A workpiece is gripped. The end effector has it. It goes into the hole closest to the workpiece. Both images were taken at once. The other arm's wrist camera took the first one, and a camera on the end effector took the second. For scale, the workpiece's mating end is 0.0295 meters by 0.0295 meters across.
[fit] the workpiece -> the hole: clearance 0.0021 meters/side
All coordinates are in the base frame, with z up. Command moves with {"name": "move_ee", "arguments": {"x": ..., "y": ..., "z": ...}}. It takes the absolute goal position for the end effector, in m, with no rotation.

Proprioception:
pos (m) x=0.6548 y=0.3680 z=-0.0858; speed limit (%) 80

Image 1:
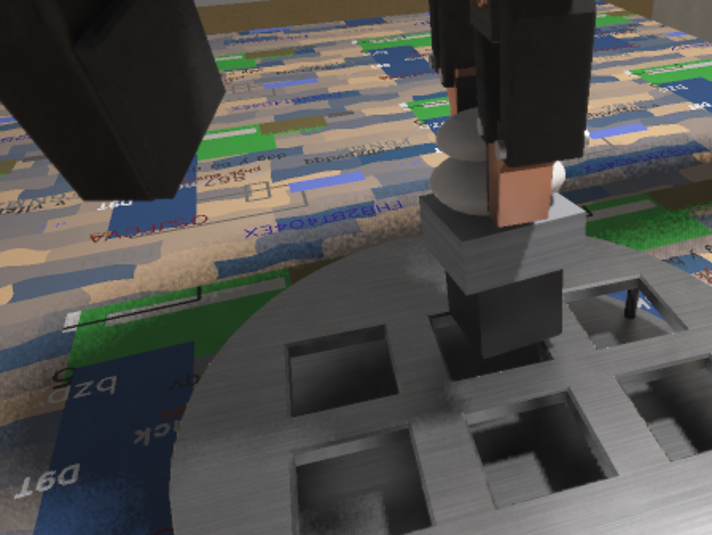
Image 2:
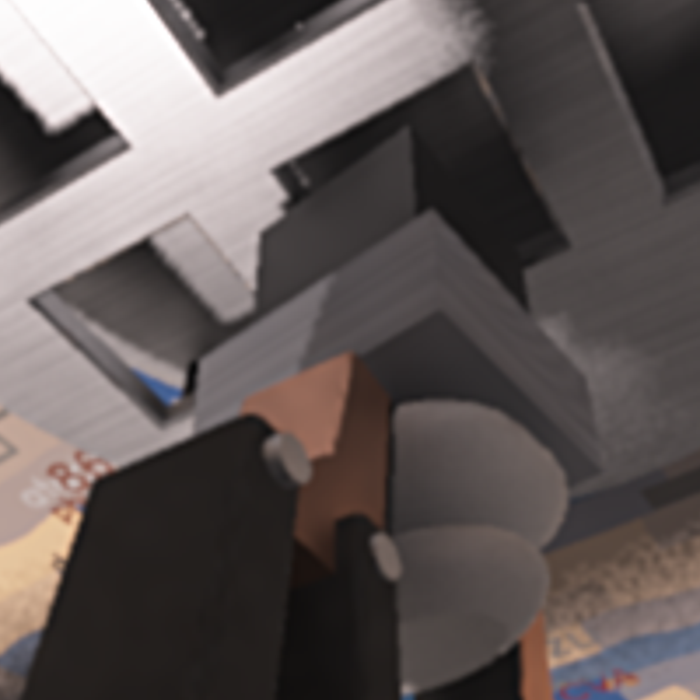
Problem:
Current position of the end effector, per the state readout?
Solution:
x=0.6548 y=0.3680 z=-0.0858

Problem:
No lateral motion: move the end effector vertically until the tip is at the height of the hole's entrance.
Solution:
{"name": "move_ee", "arguments": {"x": 0.6548, "y": 0.3680, "z": -0.0893}}

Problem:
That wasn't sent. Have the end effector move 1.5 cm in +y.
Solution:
{"name": "move_ee", "arguments": {"x": 0.6548, "y": 0.3830, "z": -0.0858}}
